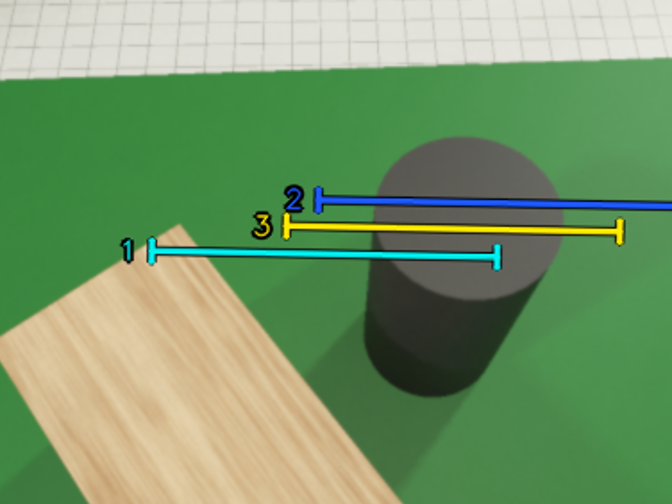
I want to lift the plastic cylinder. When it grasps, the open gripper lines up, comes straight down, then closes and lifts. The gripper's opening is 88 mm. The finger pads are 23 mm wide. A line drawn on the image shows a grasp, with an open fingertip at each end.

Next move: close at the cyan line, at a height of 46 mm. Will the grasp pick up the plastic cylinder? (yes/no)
no
